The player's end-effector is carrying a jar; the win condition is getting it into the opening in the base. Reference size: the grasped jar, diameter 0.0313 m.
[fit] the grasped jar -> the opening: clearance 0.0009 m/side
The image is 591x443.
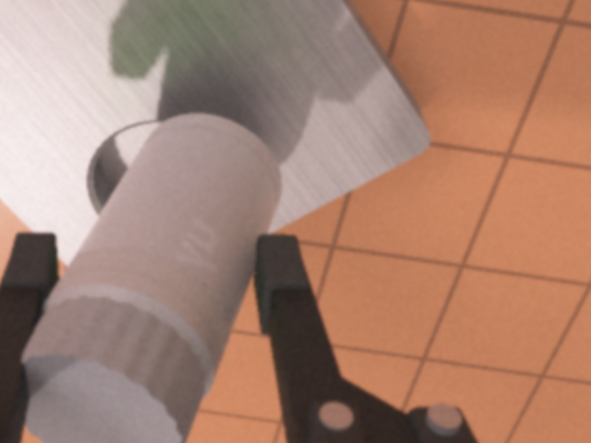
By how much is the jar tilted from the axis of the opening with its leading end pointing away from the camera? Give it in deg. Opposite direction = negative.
-7
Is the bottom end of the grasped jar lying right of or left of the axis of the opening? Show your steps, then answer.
Leading end at (213, 170), opening at (163, 188)
Gap along the axis ≈ 8.2 mm
Pushed straight in, it lands at (214, 150)
Its miss has a component of 46.6 px right
Scale that way ≈ 4.39 px/mm
Offset = 46.6 / 4.39 = 10.6 mm
Answer: Right
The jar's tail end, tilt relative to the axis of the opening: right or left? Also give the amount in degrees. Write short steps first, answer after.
Leading end at (213, 170)
50 mm back along its center line: (128, 343)
If it were straight, that would be at (202, 333)
The difference has a component of 71.6 px left
At about 6.0 px/mm, that's 71.6 / 6.0 = 11.9 mm
Its tail end leans asin(11.9 / 50) = 14° that way, so its leading end points right
Answer: 14° left
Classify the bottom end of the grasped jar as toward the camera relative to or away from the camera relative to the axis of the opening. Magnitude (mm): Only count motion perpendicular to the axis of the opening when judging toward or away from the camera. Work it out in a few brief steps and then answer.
Leading end at (213, 170), opening at (163, 188)
Gap along the axis ≈ 8.2 mm
Pushed straight in, it lands at (214, 150)
Its miss has a component of 43.4 px toward the camera
Scale that way ≈ 3.7 px/mm
Offset = 43.4 / 3.7 = 11.7 mm
Answer: 11.7 mm toward
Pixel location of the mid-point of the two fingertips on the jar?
(157, 258)
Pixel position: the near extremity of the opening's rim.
(169, 126)
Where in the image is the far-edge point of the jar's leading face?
(208, 216)
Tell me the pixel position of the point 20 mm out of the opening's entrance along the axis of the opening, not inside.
(154, 240)
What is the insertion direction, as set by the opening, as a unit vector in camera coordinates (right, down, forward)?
[0.06, -0.54, 0.84]
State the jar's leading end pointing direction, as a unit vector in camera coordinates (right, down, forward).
[0.31, -0.59, 0.75]
